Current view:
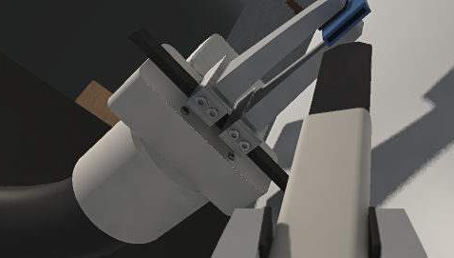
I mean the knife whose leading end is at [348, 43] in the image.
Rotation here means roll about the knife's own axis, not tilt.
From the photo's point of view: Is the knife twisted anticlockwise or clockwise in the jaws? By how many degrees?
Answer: 11 degrees anticlockwise
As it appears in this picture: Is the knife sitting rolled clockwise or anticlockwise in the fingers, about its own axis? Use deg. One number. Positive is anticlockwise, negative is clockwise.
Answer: 11
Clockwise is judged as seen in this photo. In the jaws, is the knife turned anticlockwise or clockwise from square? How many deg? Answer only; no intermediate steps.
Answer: 11 degrees anticlockwise
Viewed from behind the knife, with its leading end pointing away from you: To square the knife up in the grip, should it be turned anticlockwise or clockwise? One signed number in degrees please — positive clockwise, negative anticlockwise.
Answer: 11
